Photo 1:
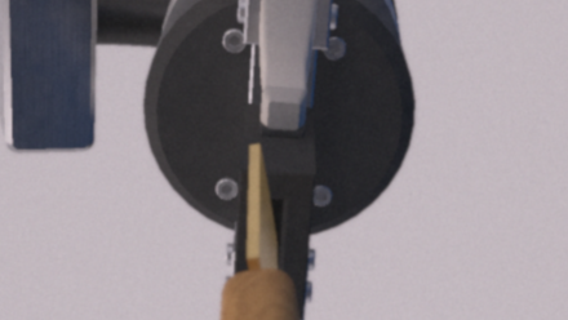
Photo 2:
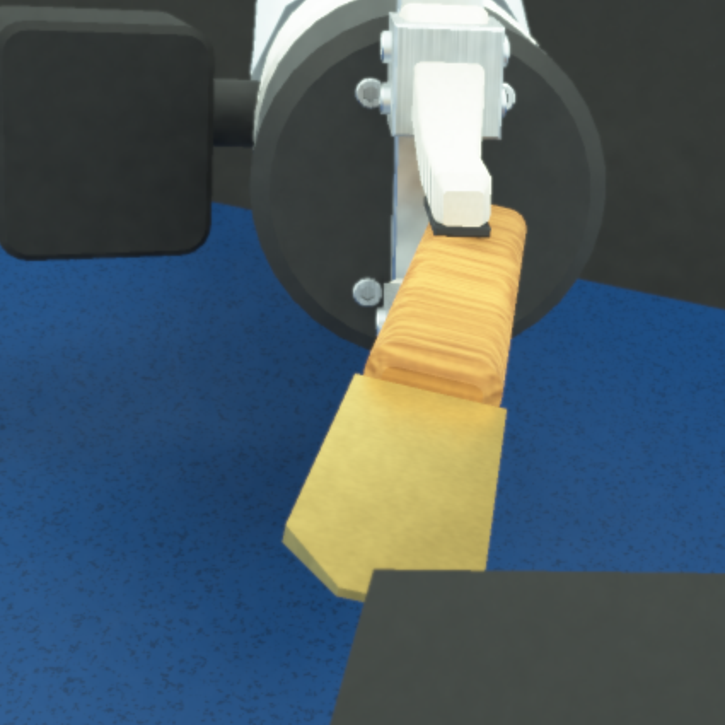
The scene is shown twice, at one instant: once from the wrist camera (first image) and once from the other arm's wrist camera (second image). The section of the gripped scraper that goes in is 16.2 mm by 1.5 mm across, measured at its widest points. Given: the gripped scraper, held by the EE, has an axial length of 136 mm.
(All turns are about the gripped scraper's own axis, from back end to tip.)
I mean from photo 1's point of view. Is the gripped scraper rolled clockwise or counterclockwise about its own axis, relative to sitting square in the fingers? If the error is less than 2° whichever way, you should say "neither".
counterclockwise
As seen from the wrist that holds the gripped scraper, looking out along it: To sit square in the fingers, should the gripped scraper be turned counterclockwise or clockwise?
clockwise
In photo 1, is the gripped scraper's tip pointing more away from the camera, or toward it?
away
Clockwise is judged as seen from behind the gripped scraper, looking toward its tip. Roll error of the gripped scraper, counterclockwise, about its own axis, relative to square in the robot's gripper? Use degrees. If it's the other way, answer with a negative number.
11
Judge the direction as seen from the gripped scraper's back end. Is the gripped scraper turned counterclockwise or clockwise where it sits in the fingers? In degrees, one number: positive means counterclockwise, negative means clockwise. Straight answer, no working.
11
